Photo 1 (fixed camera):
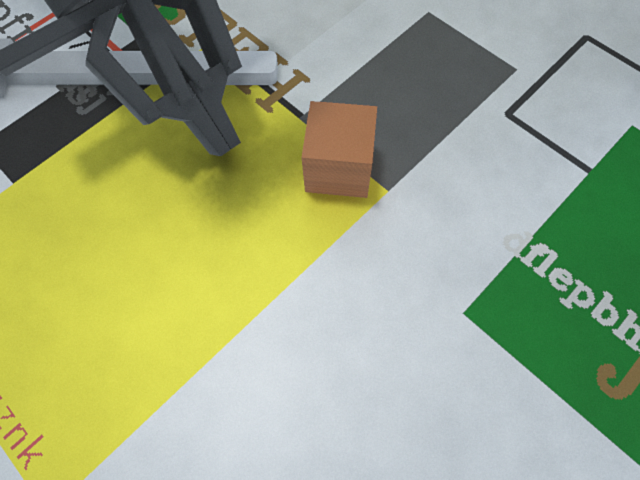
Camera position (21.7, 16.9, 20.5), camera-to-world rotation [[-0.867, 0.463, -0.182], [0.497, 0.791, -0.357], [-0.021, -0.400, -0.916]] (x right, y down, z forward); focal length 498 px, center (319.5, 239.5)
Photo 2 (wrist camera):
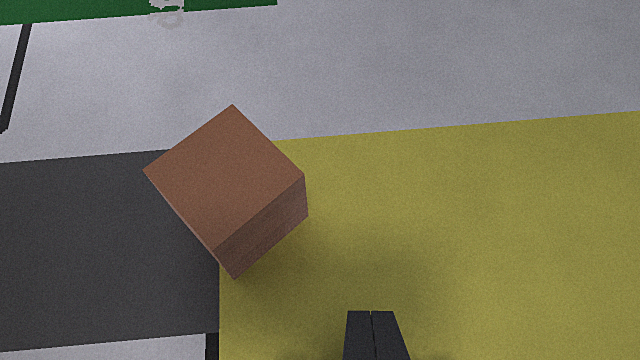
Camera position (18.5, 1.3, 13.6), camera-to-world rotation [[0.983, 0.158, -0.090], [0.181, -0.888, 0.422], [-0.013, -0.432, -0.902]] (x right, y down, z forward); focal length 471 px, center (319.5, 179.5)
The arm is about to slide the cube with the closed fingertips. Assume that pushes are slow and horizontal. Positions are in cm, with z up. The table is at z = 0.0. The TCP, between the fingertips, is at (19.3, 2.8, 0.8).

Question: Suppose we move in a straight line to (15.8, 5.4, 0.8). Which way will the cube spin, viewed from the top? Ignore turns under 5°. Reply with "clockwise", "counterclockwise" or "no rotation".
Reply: no rotation

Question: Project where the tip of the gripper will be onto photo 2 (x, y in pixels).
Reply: (262, 230)
